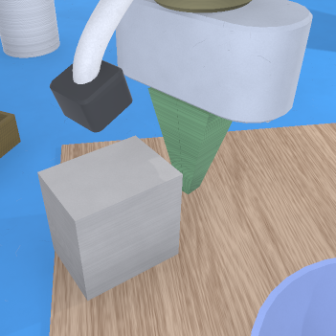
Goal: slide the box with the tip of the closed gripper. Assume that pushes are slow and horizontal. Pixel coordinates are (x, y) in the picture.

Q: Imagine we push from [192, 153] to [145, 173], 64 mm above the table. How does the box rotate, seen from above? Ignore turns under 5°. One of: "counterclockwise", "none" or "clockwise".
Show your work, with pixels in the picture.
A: In the picture, it goes mostly left.
The center of mass is at [112, 215]. Projected to the push's height, it's at [110, 187].
The push's line passes through the center of mass.
Pushing left, through the center of mass, slides it with almost no turn.
Answer: none
